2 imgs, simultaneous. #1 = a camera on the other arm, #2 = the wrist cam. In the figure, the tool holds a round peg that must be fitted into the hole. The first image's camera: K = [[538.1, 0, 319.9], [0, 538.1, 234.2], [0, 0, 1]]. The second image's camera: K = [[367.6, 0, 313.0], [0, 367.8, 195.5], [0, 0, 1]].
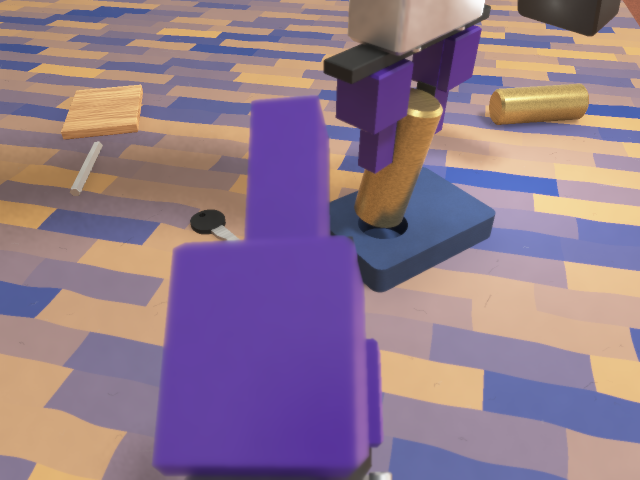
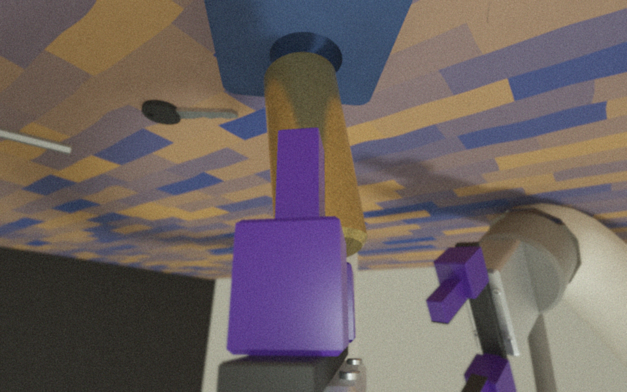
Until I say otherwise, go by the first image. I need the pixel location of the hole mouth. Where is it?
(382, 223)
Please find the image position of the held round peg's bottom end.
(377, 214)
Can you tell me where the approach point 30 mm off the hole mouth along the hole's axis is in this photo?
(386, 177)
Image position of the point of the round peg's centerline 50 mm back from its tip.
(403, 135)
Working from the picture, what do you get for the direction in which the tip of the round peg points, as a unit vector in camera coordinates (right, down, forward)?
[-0.19, 0.75, 0.64]
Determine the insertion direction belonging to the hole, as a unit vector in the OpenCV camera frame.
[0.01, 0.78, 0.62]
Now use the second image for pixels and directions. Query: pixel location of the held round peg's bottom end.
(299, 77)
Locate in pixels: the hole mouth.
(305, 59)
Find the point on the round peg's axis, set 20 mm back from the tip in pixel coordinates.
(305, 118)
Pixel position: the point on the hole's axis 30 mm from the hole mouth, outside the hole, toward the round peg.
(301, 129)
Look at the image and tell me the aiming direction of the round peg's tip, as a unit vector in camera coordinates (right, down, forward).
[-0.12, -0.88, 0.45]
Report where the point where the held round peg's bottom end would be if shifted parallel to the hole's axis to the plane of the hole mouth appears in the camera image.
(300, 63)
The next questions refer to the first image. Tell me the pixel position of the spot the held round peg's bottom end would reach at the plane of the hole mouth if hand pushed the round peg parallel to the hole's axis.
(377, 223)
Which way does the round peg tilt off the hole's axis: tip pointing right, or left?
Left
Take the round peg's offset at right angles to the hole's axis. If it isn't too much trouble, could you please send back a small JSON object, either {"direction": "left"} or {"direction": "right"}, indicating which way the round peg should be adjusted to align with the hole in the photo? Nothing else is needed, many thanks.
{"direction": "right"}
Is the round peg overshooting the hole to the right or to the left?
left
